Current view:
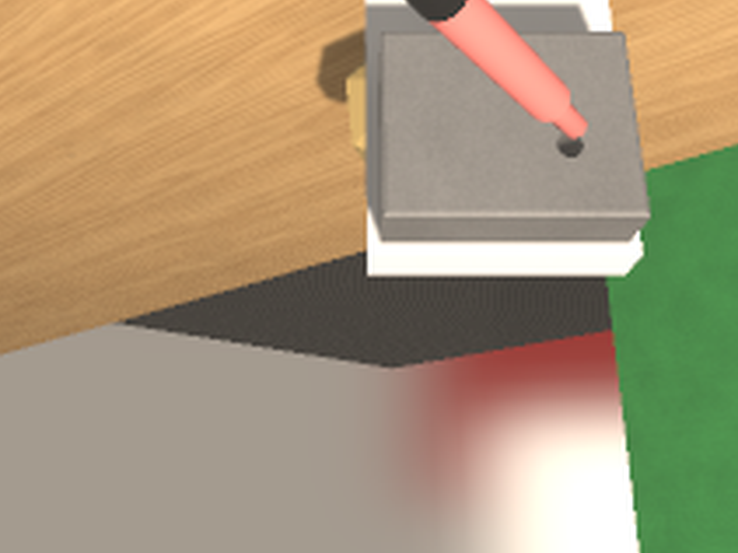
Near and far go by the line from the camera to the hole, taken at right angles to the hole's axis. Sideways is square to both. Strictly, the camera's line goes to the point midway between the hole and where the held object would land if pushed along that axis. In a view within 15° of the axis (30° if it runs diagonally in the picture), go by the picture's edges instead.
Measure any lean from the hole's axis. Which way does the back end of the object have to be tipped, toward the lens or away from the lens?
Away from the lens

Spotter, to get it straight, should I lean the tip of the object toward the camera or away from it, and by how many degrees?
Toward the camera, 17°

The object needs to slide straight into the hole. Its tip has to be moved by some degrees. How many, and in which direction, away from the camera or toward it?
17 degrees, toward the camera.

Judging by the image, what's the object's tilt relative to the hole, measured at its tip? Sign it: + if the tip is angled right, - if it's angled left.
23°

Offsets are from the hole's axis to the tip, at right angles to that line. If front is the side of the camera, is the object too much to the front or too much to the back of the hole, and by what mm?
Too much to the back, 1.0 mm.

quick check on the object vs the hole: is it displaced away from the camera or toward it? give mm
away from the camera, 1.0 mm

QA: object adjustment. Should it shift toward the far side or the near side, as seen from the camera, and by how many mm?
Near side, 1.0 mm
